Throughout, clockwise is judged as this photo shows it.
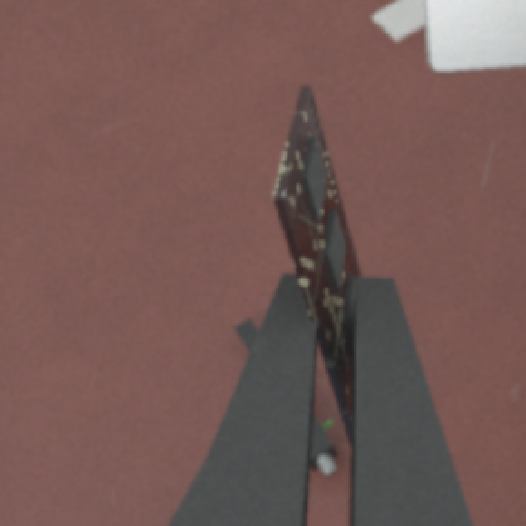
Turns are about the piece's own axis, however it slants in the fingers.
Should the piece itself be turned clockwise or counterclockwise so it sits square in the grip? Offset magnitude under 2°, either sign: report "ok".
Clockwise
